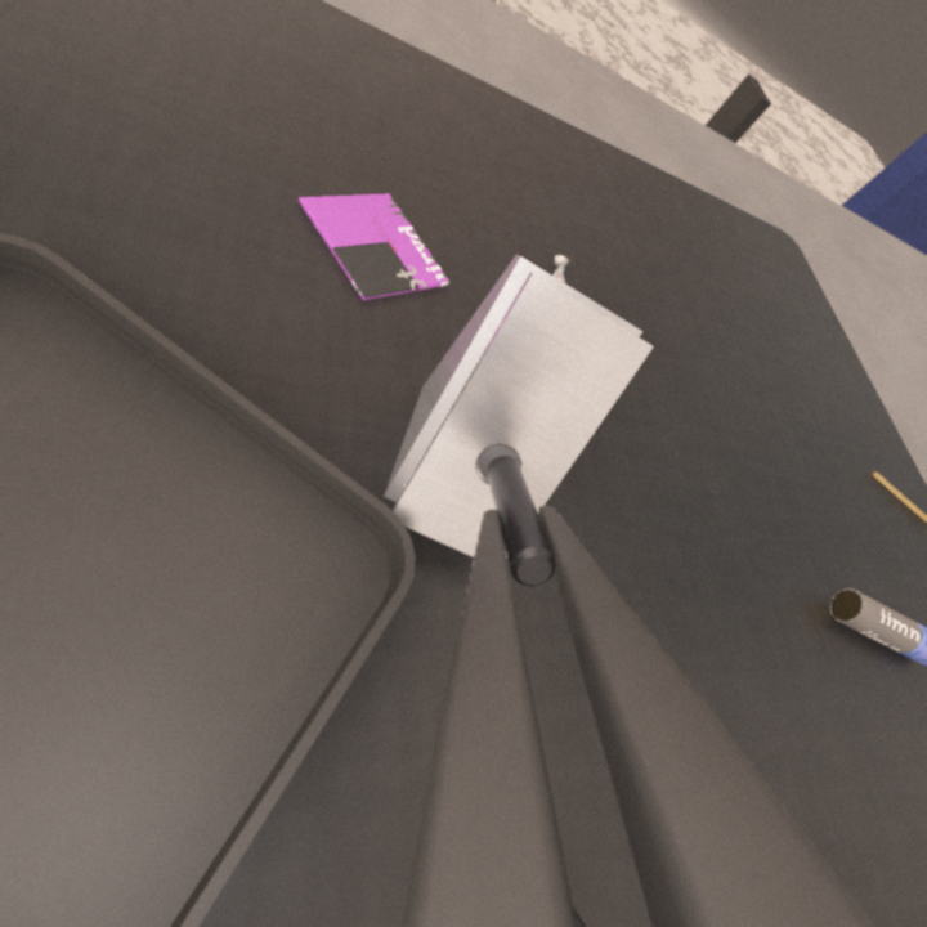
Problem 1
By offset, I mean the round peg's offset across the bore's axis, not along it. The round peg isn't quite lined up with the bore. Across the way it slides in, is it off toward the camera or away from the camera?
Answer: away
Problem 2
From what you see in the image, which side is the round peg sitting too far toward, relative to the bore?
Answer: The right
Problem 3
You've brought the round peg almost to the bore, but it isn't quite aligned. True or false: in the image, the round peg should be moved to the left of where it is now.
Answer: True
